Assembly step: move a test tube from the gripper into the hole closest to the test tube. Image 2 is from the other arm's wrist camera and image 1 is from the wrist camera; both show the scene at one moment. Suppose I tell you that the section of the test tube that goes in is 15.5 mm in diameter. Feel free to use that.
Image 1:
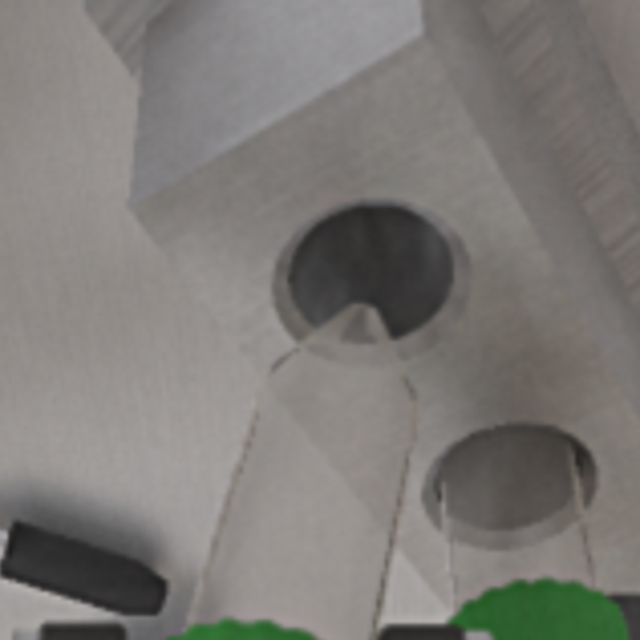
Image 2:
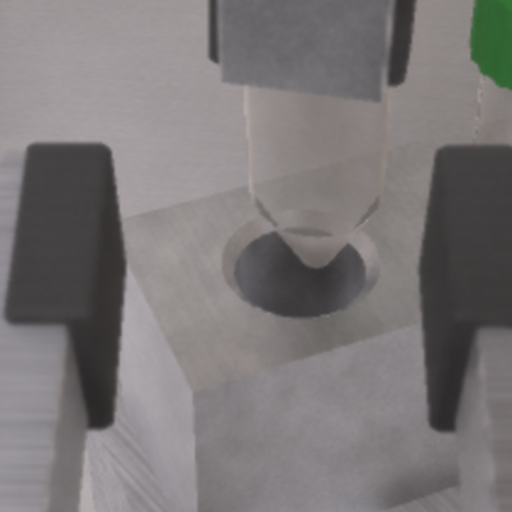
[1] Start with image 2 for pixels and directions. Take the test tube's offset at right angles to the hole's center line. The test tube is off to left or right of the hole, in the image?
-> Right
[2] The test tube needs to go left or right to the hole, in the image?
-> Left
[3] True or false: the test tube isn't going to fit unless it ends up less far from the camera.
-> False
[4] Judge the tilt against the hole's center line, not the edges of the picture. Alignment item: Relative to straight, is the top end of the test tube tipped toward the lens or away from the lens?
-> The top end is tipped 11° toward the lens.
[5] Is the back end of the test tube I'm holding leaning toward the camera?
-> Yes.
